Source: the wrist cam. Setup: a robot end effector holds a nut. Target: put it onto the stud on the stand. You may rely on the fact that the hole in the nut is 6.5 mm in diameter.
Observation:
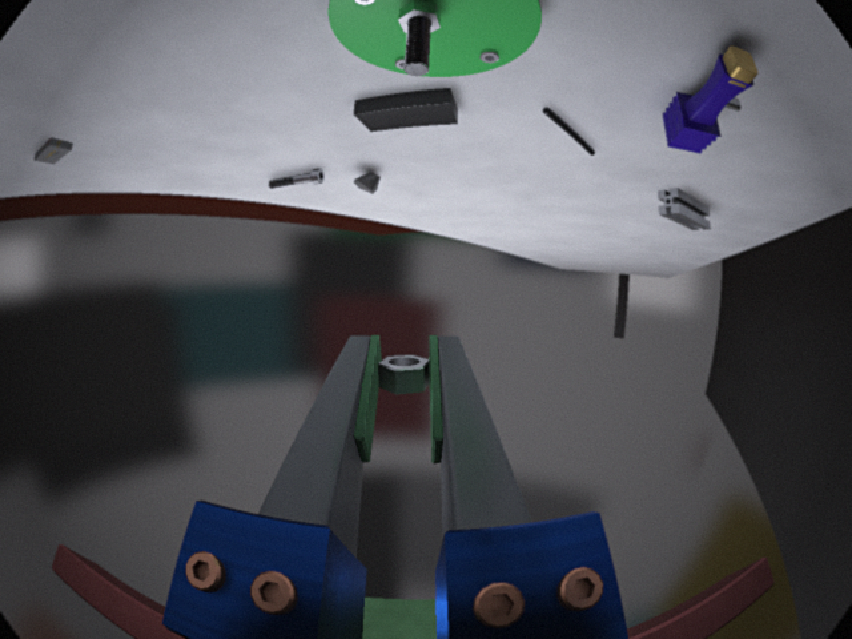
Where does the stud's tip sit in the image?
(416,70)
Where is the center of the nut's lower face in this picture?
(404,361)
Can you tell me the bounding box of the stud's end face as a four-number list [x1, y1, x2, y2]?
[404, 63, 428, 76]
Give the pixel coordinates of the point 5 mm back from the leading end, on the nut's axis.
(404,384)
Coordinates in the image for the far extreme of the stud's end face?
(415,76)
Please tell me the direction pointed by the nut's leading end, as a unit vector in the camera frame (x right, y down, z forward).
[0.00, -0.99, -0.17]
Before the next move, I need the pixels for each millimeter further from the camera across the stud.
2.3
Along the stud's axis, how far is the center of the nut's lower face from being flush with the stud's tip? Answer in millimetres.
67.6 mm
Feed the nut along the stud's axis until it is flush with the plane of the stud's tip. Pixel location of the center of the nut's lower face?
(417,62)
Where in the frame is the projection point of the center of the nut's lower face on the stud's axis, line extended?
(404,357)
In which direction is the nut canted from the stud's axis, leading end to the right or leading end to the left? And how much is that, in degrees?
Left, 2 deg
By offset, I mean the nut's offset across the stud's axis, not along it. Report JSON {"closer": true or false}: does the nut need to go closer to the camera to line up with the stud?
{"closer": false}
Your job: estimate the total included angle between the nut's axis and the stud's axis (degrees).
2 deg
